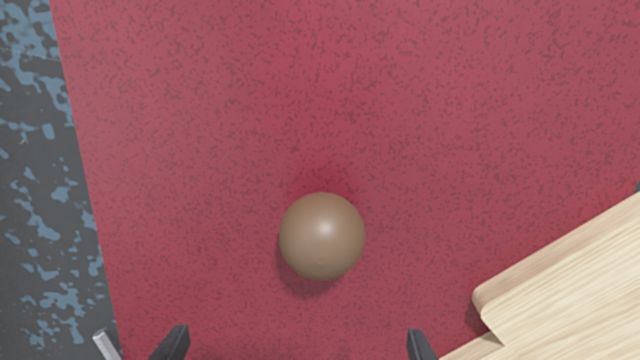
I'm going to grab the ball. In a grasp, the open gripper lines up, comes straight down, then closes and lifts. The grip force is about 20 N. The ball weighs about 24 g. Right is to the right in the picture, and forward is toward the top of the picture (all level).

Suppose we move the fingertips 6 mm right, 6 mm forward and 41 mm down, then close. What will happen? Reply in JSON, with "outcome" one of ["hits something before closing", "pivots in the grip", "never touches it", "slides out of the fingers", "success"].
{"outcome": "slides out of the fingers"}

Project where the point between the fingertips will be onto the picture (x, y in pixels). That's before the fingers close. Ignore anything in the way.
(318, 251)

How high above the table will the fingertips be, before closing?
40 mm
